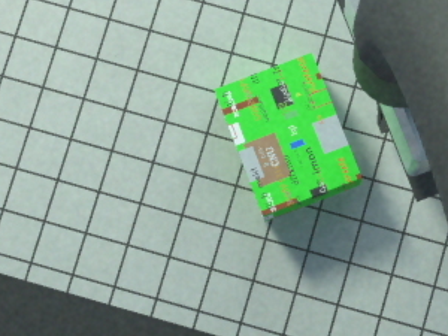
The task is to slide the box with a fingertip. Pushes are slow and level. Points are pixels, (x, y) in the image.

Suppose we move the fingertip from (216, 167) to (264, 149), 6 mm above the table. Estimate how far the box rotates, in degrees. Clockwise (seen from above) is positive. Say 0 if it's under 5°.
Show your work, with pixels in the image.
In the image, it goes mostly right.
The center of mass is at (288, 137).
The push's line passes through the center of mass.
Pushing right, through the center of mass, slides it with almost no turn.
Answer: 0
